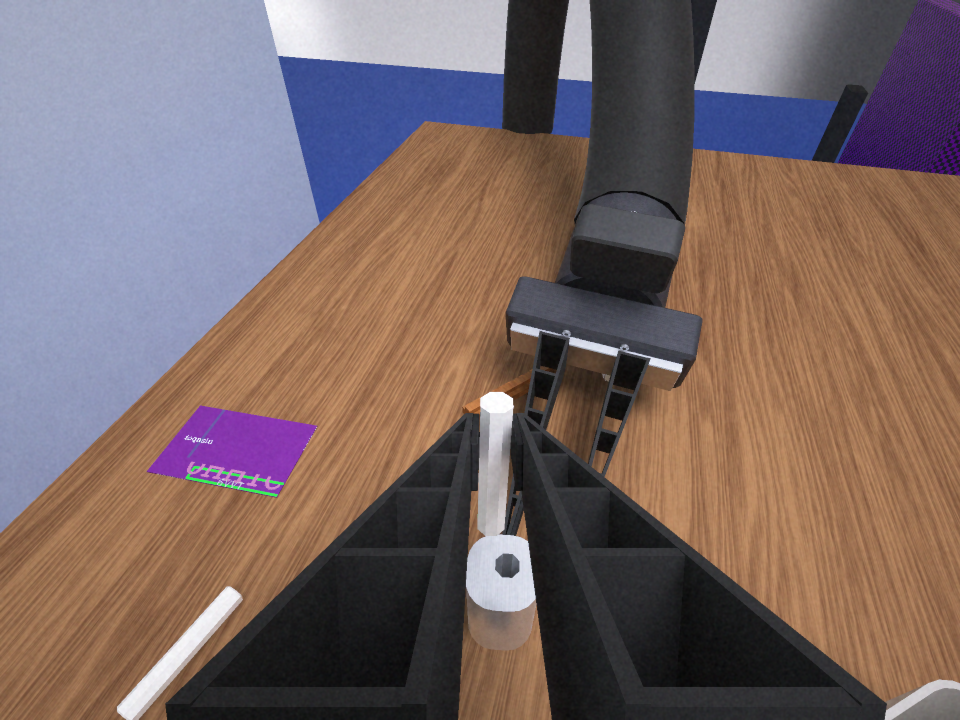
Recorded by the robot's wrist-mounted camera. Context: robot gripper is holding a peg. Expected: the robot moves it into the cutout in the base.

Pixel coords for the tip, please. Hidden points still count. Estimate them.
[490, 525]
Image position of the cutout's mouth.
[507, 565]
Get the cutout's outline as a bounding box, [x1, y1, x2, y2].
[495, 553, 519, 577]
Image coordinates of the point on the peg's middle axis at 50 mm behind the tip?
[495, 423]
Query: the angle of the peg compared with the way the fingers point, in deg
64°
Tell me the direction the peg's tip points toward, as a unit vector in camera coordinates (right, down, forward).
[-0.03, 0.82, 0.57]
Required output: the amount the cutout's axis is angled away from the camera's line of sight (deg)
24°
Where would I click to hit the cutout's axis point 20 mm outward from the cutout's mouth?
[509, 543]
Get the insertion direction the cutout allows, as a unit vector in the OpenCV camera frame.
[-0.01, 0.72, 0.70]
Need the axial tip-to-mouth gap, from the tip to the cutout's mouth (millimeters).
41.2 mm
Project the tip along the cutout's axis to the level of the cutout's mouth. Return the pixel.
[489, 573]
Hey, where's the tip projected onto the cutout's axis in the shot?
[511, 517]
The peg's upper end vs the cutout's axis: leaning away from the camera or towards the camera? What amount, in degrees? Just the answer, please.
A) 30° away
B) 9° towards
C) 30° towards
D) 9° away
D
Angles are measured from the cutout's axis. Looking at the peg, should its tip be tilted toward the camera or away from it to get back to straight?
away
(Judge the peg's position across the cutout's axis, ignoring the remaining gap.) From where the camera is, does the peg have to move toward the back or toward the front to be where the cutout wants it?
back
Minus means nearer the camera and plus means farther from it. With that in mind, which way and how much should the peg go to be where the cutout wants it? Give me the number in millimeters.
+4.0 mm
